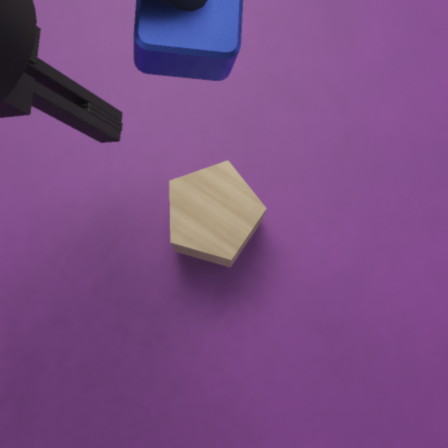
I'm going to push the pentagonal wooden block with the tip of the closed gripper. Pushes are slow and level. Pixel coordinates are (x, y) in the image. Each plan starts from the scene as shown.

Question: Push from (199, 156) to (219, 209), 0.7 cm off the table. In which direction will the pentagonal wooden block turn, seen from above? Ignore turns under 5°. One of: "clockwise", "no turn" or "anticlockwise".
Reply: clockwise

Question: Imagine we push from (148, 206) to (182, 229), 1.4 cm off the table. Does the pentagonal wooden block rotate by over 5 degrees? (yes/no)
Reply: yes

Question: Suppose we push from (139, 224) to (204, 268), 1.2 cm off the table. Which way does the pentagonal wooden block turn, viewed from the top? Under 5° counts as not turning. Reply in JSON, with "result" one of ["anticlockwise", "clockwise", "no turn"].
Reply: {"result": "anticlockwise"}

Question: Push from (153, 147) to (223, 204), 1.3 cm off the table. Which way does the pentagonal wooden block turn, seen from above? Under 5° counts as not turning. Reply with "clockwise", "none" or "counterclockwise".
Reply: clockwise

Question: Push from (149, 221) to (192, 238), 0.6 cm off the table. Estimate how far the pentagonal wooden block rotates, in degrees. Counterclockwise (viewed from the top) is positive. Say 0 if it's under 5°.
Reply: 11

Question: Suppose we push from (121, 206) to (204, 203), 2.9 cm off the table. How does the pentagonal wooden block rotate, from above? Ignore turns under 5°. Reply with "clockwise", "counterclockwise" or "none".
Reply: clockwise

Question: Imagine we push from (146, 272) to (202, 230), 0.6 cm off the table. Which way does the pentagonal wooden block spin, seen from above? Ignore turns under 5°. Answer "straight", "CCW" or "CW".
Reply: straight
